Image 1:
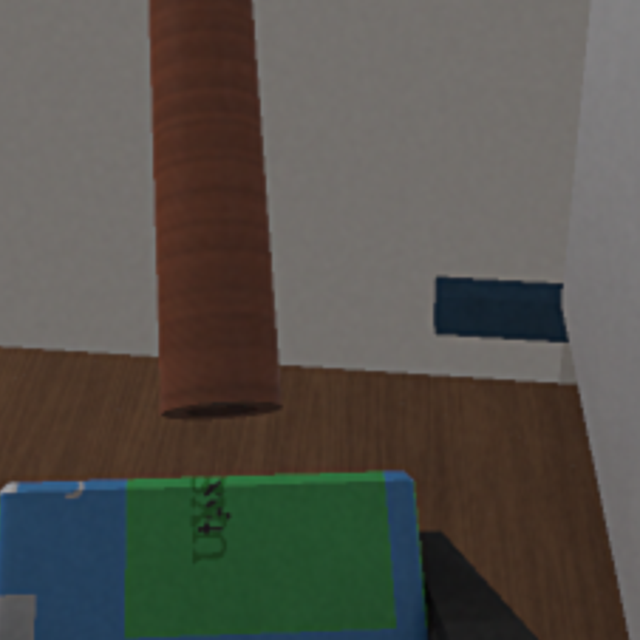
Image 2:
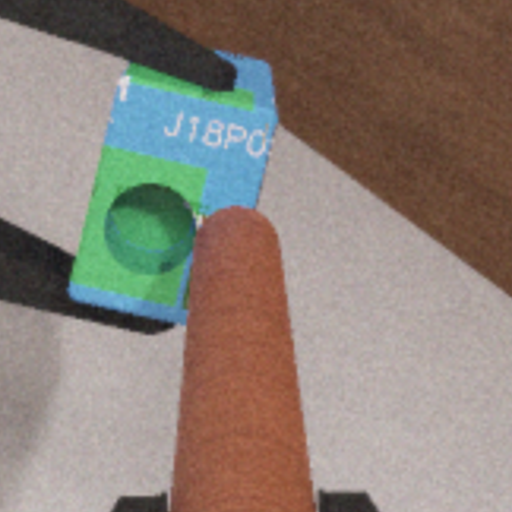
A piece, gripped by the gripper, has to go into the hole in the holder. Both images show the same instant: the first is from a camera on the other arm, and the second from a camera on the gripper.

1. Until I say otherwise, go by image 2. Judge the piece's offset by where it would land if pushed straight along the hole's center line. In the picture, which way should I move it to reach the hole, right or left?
left

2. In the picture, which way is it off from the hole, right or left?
right

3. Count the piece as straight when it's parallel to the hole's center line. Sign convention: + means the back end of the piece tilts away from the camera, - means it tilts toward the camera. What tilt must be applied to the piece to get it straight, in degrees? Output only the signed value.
+1.9

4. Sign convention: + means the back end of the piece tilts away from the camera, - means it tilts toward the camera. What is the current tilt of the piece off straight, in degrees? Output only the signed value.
-1.9

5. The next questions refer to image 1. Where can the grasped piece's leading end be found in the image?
[221, 411]

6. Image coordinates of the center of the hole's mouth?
[253, 485]

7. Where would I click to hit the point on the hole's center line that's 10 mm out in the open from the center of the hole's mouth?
[250, 397]

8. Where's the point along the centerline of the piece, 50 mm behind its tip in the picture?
[204, 68]

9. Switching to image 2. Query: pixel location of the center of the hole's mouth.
[150, 229]

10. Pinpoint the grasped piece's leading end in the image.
[236, 249]

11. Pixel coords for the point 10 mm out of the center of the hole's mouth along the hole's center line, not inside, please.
[147, 245]

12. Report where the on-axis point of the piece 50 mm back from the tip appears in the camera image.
[238, 340]

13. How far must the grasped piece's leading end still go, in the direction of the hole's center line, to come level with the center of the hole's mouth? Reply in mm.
10.8 mm

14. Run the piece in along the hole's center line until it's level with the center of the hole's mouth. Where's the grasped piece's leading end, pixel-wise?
[236, 232]

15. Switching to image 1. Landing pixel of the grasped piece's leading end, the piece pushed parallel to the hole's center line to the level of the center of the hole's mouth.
[223, 498]

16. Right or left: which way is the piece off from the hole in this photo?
It's off to the left.

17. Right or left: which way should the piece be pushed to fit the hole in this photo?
It should be pushed to the right.
